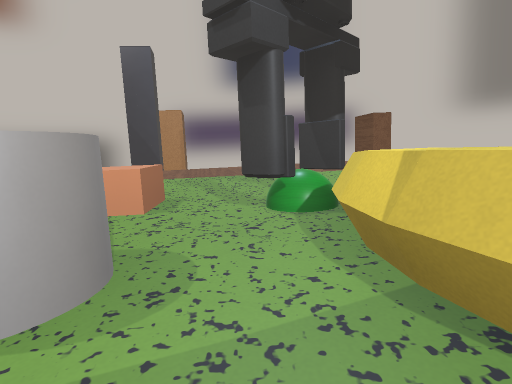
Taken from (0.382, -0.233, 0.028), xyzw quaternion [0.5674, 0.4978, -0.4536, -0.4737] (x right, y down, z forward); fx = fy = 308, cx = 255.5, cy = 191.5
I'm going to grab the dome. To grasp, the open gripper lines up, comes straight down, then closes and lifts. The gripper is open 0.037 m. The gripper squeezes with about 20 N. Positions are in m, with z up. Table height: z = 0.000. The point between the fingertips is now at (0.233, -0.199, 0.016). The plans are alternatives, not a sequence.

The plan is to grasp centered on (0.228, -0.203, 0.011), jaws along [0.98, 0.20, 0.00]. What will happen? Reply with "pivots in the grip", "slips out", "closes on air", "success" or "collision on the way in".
collision on the way in

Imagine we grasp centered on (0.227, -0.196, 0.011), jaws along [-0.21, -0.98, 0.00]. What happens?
It slips out of the fingers as they lift.

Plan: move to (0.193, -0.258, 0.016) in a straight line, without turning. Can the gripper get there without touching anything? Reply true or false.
false

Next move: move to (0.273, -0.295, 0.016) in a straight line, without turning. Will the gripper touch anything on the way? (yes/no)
yes
